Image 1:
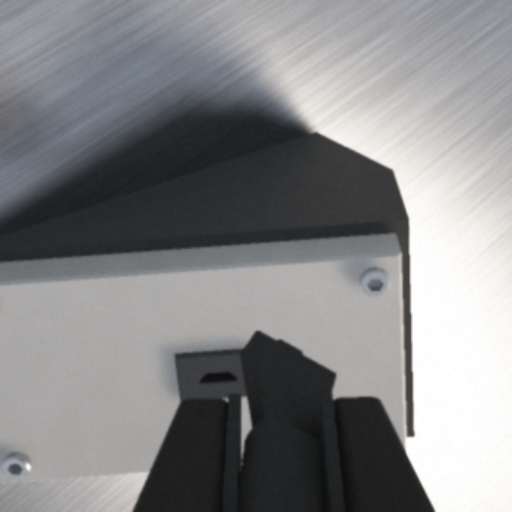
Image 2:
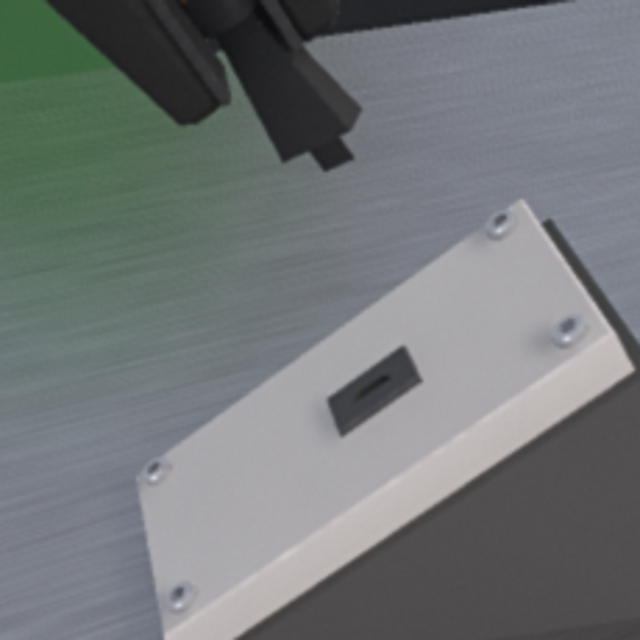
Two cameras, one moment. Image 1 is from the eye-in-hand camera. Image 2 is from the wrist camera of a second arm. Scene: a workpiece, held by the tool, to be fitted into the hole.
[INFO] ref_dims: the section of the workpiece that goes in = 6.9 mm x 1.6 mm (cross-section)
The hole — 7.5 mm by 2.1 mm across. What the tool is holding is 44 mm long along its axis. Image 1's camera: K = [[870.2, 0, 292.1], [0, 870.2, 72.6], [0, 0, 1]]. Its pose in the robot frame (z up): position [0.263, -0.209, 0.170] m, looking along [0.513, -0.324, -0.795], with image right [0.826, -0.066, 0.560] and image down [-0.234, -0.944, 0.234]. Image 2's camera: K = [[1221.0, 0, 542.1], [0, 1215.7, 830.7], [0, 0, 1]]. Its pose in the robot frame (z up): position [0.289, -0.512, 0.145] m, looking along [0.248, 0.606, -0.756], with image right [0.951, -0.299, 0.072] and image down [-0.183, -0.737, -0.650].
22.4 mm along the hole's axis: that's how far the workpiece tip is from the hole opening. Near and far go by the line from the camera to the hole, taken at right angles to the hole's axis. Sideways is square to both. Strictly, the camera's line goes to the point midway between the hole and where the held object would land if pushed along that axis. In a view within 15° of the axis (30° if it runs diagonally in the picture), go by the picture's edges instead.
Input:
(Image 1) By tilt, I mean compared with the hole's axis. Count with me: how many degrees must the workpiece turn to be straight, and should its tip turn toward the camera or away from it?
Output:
3.6 degrees, toward the camera.
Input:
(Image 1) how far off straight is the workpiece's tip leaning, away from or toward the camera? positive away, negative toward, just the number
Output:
+3.6°
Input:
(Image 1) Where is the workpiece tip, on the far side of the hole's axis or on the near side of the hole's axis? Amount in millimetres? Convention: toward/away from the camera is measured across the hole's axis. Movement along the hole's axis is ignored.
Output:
near side, 23.7 mm
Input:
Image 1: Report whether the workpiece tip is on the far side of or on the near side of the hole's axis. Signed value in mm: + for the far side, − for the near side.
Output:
-23.7
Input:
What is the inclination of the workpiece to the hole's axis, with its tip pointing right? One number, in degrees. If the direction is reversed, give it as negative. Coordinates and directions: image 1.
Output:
3.1
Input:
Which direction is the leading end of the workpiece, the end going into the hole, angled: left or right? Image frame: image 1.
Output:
right
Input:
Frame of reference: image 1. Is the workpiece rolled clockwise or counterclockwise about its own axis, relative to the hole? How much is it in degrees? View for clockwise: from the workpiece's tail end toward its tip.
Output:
clockwise, 35.3 deg
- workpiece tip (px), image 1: [289, 348]
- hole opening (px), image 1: [218, 377]
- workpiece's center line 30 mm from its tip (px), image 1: [283, 472]
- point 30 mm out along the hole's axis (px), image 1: [209, 493]
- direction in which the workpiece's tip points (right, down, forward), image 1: [0.02, -0.26, 0.97]
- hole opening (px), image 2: [370, 387]
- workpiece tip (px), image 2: [341, 162]
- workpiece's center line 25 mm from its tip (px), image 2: [235, 16]
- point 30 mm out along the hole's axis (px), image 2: [259, 241]
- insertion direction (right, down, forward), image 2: [0.45, 0.45, 0.77]
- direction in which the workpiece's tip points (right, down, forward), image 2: [0.51, 0.48, 0.72]
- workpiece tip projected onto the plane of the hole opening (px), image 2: [414, 273]
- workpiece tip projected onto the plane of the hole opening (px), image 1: [286, 276]
